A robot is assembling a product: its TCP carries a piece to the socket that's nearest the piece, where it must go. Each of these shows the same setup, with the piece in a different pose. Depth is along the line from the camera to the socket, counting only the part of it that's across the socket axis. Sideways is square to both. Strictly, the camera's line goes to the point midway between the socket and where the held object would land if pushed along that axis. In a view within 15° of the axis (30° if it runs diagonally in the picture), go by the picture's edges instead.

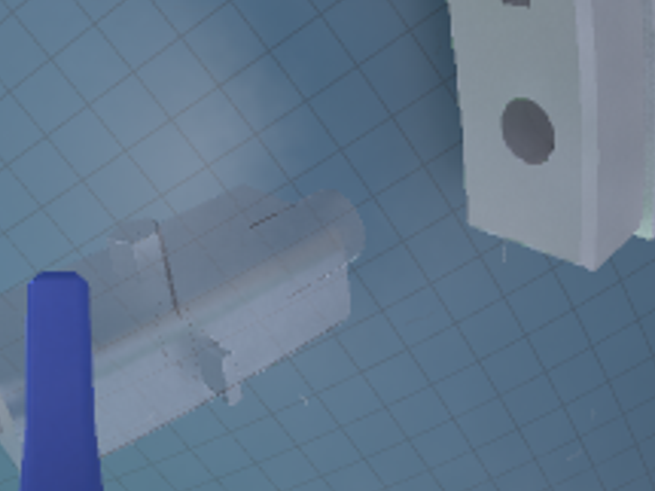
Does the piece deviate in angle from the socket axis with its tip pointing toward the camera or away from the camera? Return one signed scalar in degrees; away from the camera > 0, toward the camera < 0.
0.0
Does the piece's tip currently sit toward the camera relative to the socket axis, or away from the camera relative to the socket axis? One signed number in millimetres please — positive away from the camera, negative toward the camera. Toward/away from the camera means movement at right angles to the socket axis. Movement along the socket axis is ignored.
1.1
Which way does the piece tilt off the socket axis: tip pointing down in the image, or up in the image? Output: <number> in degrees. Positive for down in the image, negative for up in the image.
0.0
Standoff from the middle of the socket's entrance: 42.8 mm

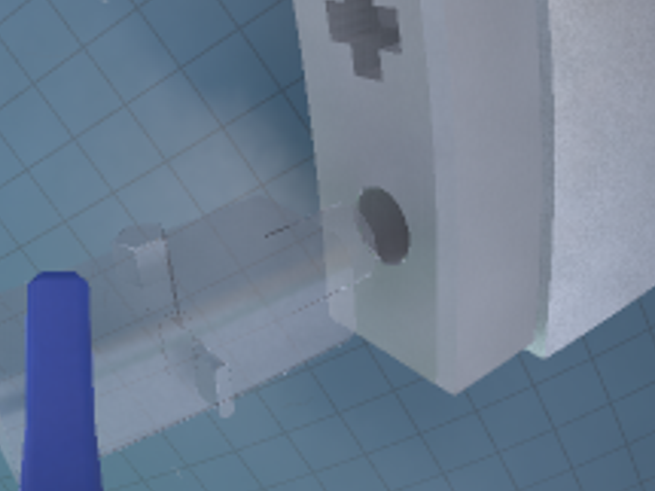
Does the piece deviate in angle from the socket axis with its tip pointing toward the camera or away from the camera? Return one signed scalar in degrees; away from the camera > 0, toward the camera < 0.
-0.4
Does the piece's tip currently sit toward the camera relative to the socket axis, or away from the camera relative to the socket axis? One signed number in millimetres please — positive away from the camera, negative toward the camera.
0.0
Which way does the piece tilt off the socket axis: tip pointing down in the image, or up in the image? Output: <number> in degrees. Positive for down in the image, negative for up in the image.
-0.2
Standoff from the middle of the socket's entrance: 5.3 mm

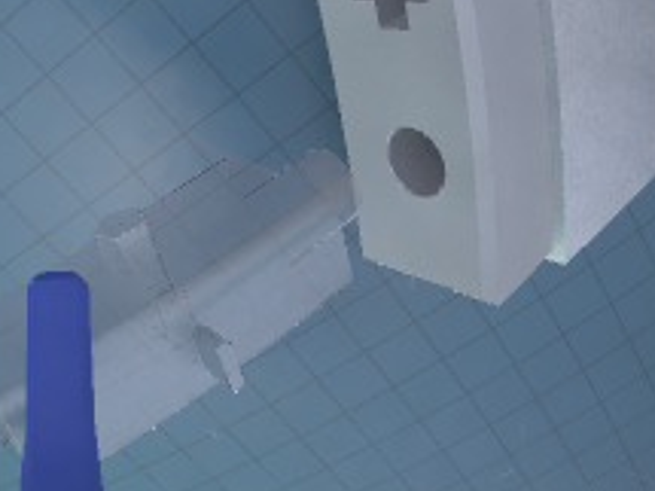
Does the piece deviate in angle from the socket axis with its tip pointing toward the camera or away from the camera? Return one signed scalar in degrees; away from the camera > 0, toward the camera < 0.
-7.4
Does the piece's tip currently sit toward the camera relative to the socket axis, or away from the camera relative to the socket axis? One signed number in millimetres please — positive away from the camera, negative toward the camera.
-5.2
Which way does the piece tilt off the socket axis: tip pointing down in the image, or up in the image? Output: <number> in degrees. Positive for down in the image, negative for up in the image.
-2.1
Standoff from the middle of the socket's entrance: 19.5 mm

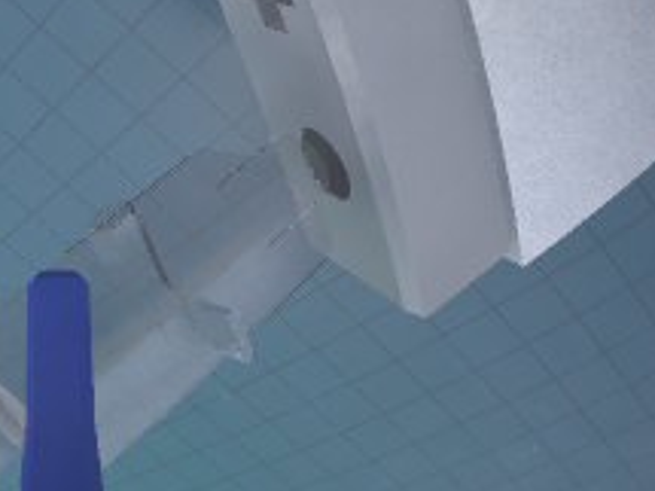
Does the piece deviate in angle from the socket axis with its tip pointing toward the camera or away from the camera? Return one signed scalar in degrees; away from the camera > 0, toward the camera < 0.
15.9
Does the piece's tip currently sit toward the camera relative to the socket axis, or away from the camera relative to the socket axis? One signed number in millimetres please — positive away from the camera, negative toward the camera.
1.1
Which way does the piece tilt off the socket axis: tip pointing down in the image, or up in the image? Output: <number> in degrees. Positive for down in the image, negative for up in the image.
-8.0
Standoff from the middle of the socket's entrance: 2.9 mm
